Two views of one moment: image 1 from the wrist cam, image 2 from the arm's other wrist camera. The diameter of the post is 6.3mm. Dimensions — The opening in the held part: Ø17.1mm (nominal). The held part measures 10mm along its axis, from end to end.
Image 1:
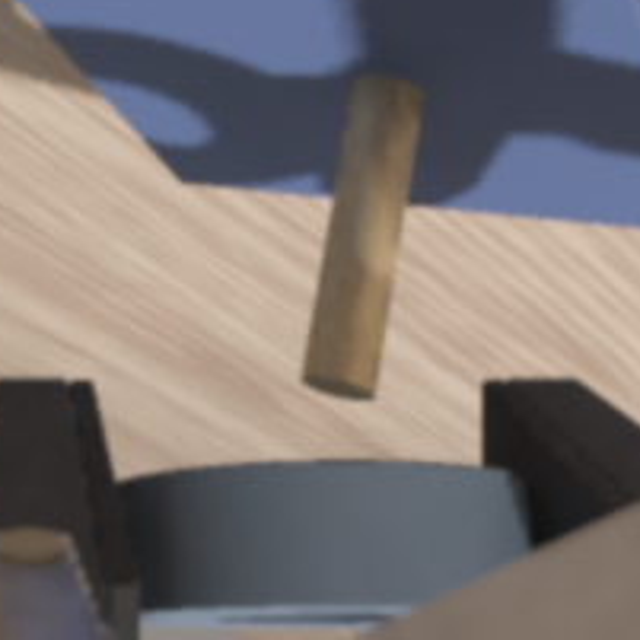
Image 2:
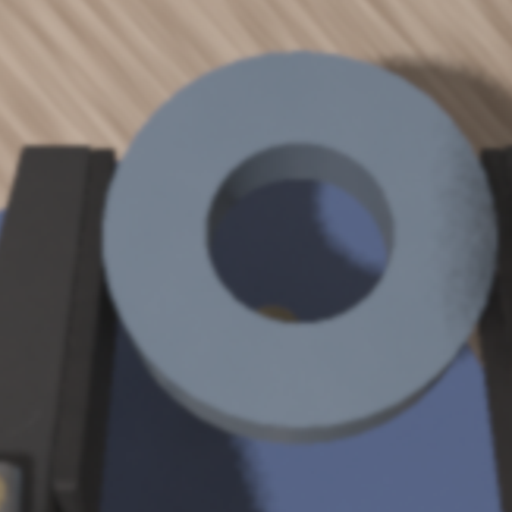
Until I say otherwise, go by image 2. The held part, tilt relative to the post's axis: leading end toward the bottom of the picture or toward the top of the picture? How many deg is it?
1° down

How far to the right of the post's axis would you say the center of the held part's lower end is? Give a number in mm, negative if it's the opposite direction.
0.2

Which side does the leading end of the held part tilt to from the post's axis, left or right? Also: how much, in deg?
16° right

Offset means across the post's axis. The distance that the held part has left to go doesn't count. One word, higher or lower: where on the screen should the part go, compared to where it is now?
lower

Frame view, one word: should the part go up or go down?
down
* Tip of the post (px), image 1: (337,388)
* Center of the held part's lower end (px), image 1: (306,488)
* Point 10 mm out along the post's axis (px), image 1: (316,510)
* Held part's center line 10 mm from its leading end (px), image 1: (318,617)
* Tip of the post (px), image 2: (274,337)
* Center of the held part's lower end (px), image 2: (298,262)
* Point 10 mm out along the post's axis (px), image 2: (304,315)
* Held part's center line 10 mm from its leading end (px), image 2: (299,232)
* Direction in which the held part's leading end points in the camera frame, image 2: [0.00, 0.28, 0.96]
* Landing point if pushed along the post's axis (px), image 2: (276,280)
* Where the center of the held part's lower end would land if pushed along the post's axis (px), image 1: (321,401)
